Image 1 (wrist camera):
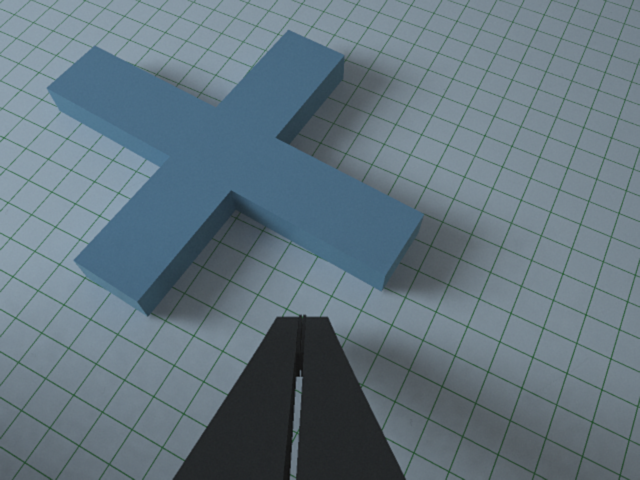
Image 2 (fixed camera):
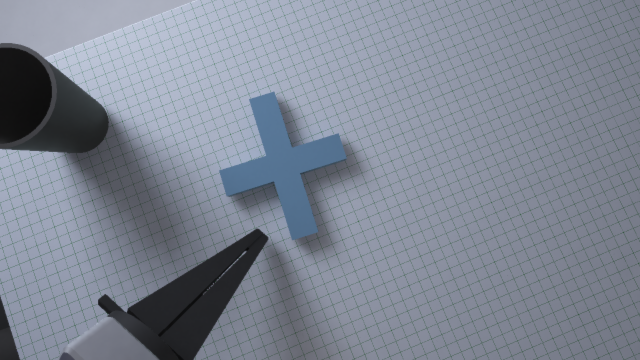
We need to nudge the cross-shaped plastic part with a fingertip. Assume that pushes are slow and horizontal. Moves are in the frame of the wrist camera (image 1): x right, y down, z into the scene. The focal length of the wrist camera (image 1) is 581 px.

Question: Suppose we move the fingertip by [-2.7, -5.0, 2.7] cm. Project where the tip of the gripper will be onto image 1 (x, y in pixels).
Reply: [226, 168]

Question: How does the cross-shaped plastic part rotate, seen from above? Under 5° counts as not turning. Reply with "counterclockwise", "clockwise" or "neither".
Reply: neither
